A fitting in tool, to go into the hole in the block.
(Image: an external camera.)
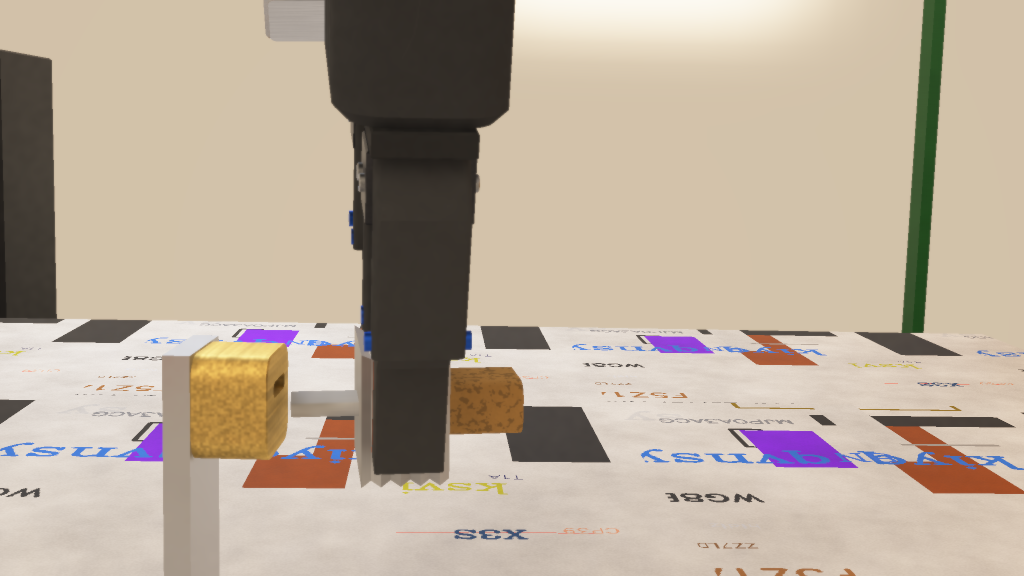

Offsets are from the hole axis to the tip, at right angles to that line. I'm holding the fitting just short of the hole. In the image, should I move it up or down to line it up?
up

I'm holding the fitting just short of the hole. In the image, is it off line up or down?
down

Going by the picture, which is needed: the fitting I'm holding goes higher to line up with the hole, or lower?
higher

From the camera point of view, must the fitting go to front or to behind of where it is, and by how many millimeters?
To front, 5.5 mm

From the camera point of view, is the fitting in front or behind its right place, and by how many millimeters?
Behind, 5.5 mm

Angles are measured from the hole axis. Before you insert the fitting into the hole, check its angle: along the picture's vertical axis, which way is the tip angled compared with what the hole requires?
Down

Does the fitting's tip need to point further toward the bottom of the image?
No

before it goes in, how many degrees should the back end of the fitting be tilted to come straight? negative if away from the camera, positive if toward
+9°

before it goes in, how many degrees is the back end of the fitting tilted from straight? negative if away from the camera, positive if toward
-9°

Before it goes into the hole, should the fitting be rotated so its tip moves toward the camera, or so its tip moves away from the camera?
It should be rotated so its tip moves away from the camera.
